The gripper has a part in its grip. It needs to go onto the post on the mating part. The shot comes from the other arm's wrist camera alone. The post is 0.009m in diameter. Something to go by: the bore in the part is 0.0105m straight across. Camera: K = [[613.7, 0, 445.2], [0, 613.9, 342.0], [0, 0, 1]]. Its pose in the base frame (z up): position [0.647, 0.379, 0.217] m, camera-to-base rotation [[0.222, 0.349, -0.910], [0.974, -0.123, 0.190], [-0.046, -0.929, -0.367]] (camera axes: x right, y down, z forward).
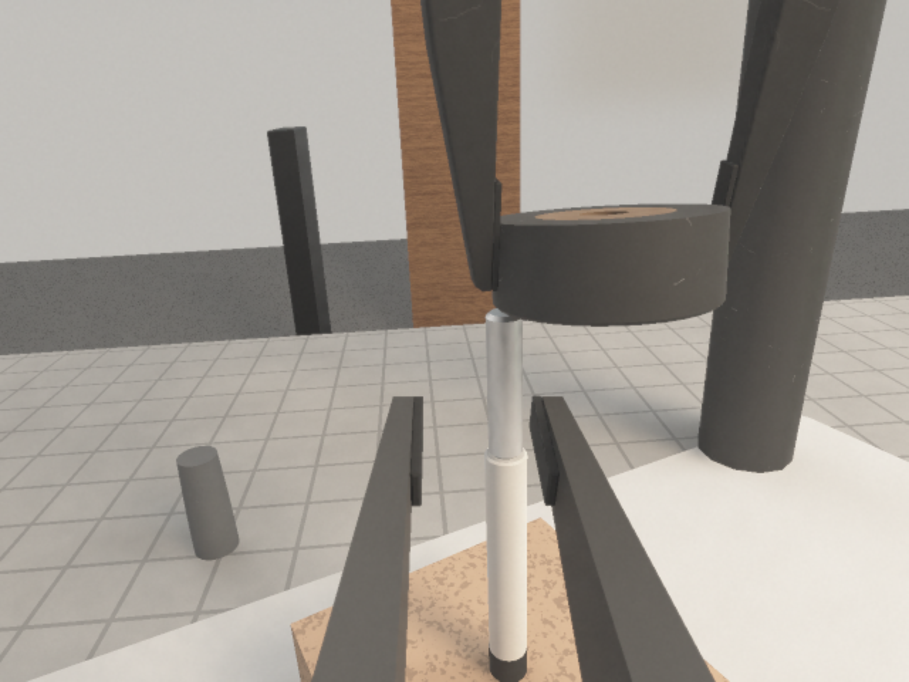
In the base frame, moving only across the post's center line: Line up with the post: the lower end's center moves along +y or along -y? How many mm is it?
-y, 19.1 mm
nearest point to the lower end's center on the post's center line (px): (503, 292)
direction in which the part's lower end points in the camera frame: [0.07, 0.96, 0.26]
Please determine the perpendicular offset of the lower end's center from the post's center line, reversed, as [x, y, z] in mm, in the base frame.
[-13.1, -19.1, 0.0]
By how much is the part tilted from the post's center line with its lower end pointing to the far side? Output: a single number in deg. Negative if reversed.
-6
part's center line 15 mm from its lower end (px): (603, 231)
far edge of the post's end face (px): (505, 307)
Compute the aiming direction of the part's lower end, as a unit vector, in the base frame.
[0.11, 0.00, -0.99]
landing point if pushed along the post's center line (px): (602, 320)
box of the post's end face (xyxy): [489, 307, 518, 316]
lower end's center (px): (603, 299)
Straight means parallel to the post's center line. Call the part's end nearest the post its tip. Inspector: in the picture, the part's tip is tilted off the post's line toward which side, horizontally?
Right
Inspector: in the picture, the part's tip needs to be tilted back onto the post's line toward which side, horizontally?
Left
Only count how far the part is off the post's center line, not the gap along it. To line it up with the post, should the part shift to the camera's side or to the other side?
the other side
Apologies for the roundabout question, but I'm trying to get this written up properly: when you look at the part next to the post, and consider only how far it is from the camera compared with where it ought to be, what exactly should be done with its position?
Move it farther from the camera
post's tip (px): (504, 312)
